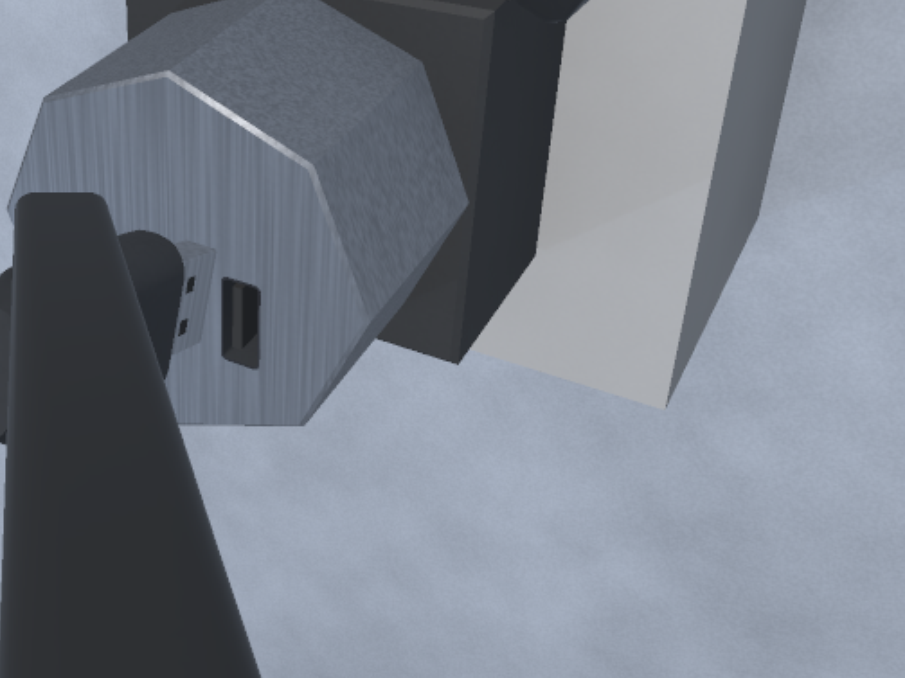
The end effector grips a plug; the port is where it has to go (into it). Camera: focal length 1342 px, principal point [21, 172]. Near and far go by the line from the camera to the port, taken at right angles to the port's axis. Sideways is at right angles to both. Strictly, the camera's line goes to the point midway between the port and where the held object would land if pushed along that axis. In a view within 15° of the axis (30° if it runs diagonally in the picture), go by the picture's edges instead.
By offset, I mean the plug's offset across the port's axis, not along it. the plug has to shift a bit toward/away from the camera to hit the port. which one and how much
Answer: away, 7.9 mm

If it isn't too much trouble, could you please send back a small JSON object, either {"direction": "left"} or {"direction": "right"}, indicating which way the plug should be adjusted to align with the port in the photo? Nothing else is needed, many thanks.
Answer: {"direction": "right"}

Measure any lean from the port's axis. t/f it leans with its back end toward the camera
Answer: true
